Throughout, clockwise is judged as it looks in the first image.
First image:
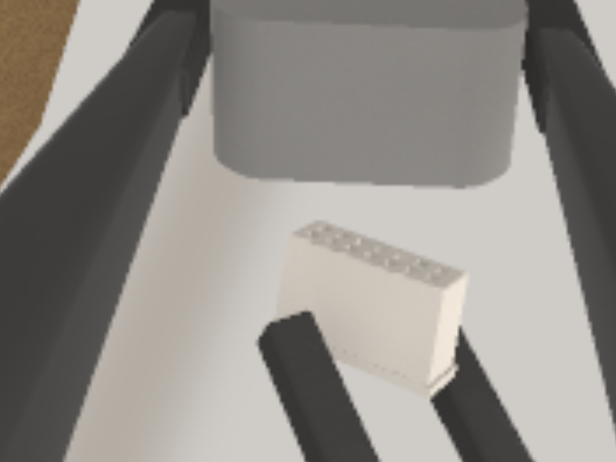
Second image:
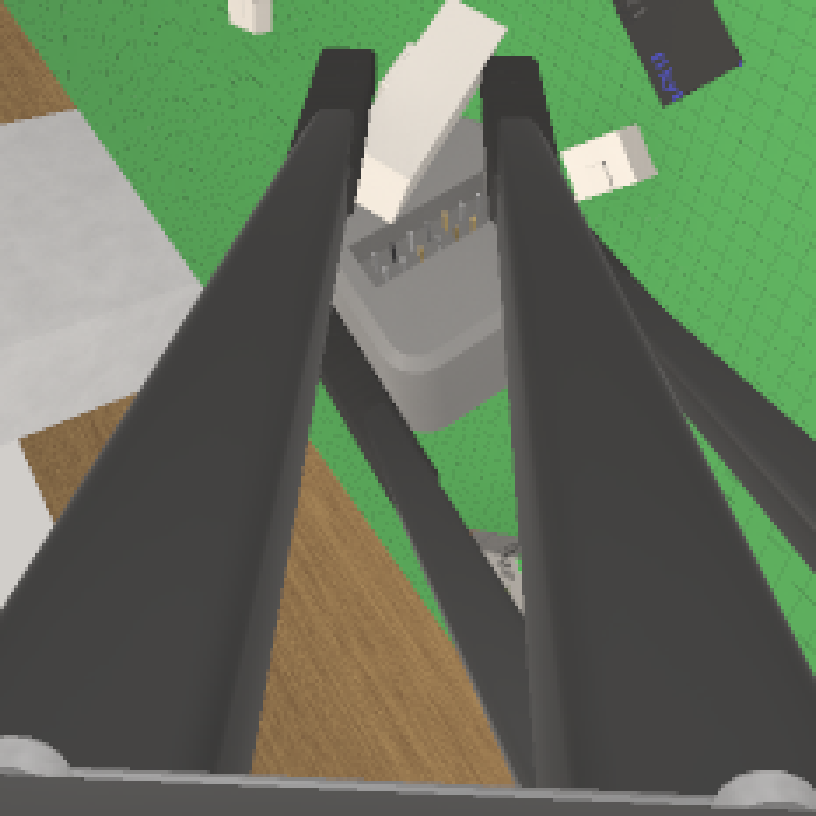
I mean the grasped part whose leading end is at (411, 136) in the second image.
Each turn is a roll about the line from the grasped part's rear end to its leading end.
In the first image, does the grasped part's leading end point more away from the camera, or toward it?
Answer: Toward

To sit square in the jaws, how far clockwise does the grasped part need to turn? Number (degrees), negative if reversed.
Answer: 27
